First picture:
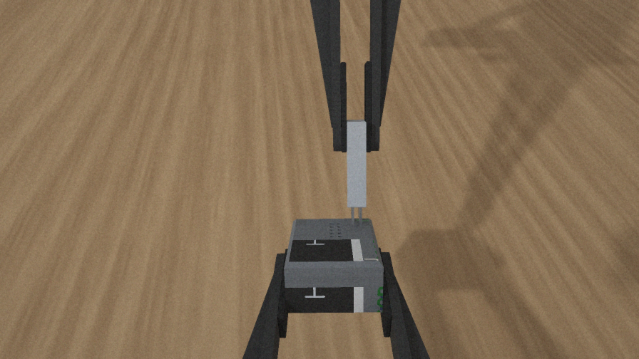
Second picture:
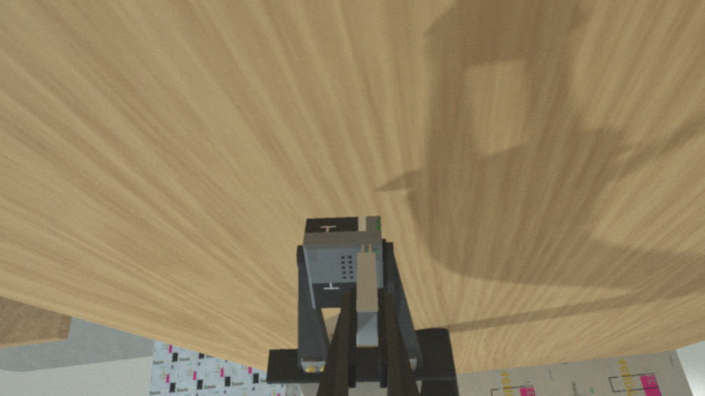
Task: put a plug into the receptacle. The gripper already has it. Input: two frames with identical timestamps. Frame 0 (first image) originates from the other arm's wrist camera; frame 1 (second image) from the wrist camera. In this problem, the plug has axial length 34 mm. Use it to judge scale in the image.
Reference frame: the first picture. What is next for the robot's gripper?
Tilt the plug's back end 6 degrees towards the camera, pivoting on its tip. Turn it 2 degrees counterclockwise, as seen from its back end. Move the plug 6.9 mm left and 5.9 mm towards the camera. Then push it straight in.
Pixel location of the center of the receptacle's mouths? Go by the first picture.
(336, 229)
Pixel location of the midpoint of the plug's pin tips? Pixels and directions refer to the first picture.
(356, 220)
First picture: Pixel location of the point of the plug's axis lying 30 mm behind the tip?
(356, 133)
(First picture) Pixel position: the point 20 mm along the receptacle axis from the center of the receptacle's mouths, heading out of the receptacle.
(335, 171)
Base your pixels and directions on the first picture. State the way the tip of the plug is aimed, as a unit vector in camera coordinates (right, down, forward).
[0.02, 0.98, 0.19]
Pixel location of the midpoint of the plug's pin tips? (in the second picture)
(366, 257)
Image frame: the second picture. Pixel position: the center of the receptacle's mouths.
(347, 267)
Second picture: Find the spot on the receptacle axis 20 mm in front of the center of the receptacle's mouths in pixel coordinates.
(345, 311)
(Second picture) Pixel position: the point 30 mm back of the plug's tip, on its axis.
(367, 318)
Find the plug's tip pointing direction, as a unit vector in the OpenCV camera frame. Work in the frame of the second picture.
[0.02, -0.50, 0.87]
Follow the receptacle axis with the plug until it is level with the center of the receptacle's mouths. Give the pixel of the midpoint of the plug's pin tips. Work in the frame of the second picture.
(366, 255)
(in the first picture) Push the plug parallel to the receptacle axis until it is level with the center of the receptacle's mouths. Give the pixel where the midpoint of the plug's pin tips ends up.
(356, 222)
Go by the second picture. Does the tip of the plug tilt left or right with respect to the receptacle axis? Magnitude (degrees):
0 degrees
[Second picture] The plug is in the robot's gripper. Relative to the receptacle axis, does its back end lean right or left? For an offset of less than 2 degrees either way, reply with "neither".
neither
